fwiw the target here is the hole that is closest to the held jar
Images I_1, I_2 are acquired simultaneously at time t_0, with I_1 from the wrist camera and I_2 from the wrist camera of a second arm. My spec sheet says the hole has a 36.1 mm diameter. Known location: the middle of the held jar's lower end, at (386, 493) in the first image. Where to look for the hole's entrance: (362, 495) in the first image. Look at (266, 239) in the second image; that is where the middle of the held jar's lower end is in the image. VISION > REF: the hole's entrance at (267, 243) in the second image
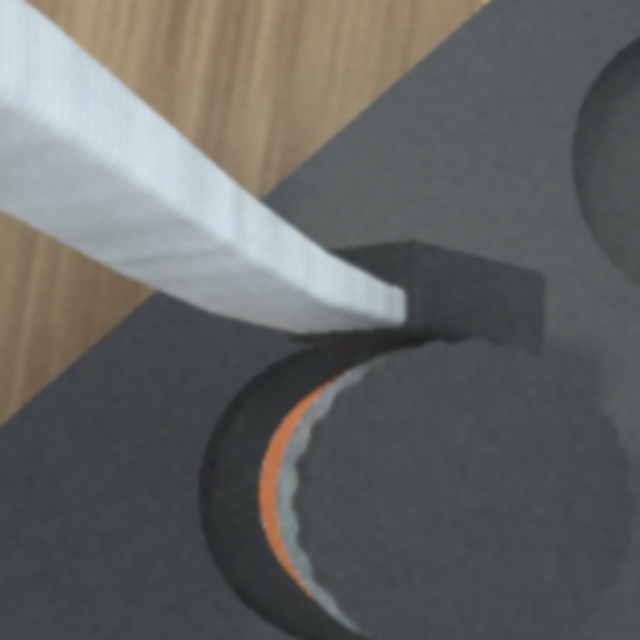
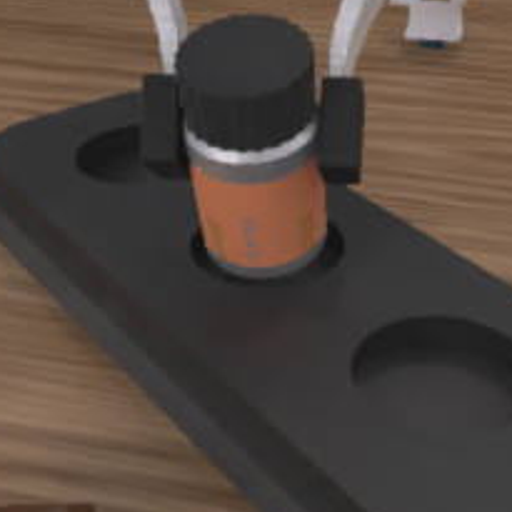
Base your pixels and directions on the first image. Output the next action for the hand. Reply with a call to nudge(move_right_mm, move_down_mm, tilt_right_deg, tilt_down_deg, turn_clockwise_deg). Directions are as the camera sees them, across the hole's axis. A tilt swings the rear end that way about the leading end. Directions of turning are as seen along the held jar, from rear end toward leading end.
nudge(-2.9, 0.1, -14, -2, 0)
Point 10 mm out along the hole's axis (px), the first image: (352, 493)
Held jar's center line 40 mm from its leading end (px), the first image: (458, 502)
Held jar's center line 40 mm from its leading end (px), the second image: (247, 88)
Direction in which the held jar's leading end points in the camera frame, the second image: [0.07, 0.56, 0.82]
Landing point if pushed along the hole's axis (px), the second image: (266, 250)
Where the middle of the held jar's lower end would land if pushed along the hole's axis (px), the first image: (388, 494)
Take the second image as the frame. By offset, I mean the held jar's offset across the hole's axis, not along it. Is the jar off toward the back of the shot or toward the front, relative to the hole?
Toward the front
